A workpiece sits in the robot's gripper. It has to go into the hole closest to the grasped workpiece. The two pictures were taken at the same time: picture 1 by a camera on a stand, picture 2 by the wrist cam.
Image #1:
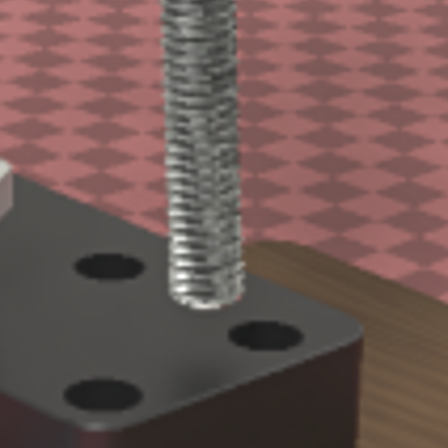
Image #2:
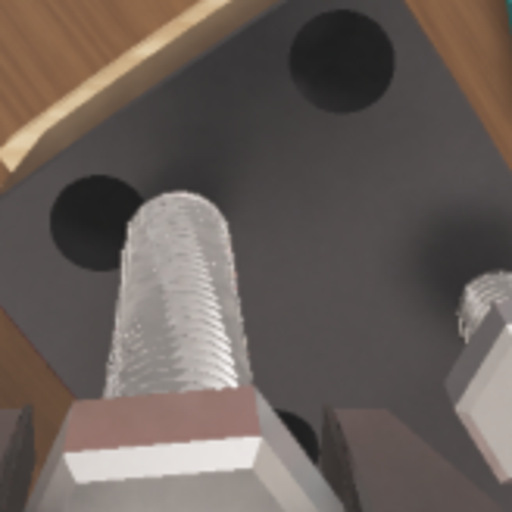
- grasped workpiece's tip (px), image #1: (206, 295)
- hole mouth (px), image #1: (265, 336)
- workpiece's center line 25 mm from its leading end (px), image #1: (203, 186)
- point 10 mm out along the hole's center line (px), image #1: (267, 293)
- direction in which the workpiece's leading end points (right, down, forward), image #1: [0.00, 0.87, 0.49]
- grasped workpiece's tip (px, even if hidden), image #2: (178, 240)
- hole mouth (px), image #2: (99, 223)
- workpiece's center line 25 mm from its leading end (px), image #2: (178, 294)
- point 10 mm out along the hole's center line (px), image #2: (92, 242)
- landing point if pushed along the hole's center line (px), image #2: (181, 221)
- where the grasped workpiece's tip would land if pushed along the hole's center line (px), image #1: (205, 339)
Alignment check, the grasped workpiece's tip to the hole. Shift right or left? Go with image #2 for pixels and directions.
left
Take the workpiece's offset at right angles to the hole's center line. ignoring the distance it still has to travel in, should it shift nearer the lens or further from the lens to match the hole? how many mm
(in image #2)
further from the lens, 4 mm
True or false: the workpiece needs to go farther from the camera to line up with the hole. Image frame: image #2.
True
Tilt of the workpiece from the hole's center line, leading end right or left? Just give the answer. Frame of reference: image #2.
left
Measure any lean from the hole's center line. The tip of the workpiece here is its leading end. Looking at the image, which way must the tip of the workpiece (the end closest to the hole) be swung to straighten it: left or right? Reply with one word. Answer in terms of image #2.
right
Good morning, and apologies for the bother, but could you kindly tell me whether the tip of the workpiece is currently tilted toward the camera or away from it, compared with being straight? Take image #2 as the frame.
Away
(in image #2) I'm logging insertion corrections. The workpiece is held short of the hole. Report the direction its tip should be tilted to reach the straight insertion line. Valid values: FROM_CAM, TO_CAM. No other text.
TO_CAM
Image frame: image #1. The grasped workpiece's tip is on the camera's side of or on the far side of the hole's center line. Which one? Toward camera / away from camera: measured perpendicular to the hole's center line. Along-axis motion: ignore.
camera's side
